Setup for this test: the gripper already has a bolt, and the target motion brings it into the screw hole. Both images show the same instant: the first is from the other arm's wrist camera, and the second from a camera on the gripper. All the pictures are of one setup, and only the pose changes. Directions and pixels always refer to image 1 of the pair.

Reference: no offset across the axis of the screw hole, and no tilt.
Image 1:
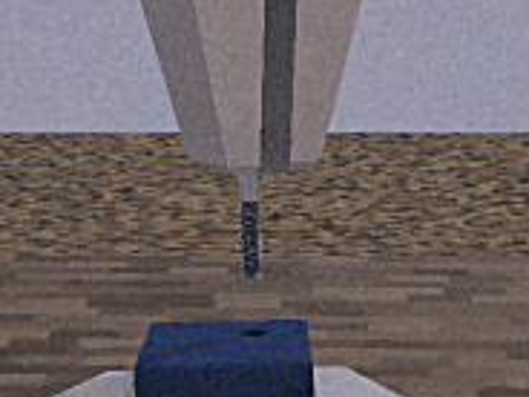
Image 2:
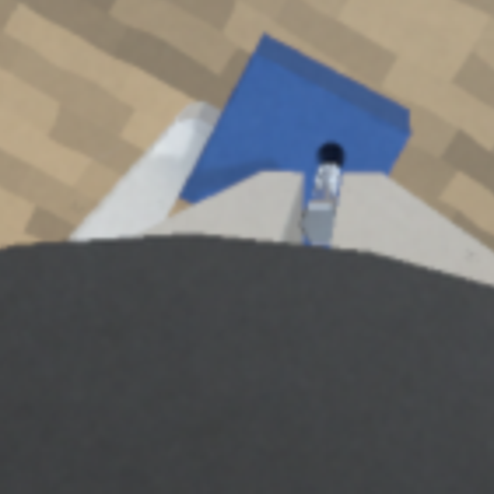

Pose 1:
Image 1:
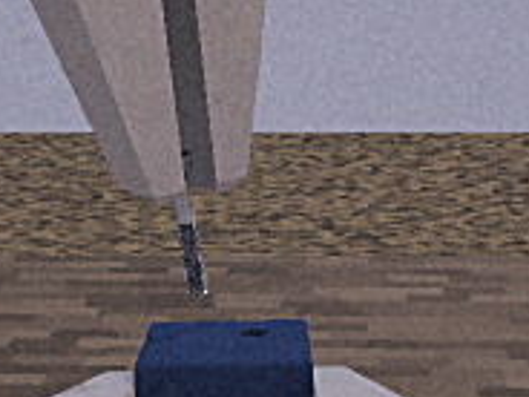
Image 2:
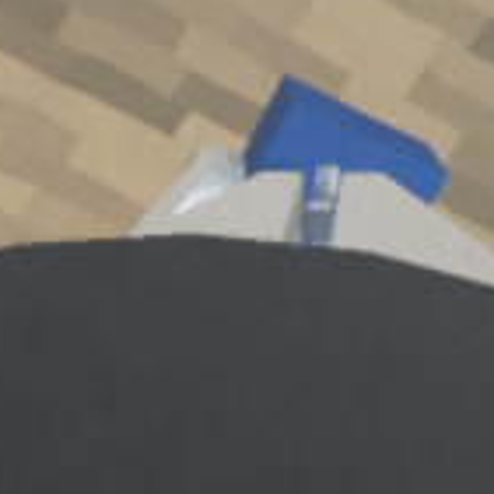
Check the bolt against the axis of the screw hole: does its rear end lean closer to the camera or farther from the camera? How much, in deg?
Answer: 3 degrees closer
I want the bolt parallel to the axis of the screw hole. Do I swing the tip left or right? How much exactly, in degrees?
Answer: 7 degrees left
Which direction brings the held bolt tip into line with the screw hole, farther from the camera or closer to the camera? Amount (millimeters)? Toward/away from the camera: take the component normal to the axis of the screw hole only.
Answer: 2 mm closer
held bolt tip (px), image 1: (198, 293)
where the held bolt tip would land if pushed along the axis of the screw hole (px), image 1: (199, 330)
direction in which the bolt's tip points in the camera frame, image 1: [0.14, 0.94, 0.30]
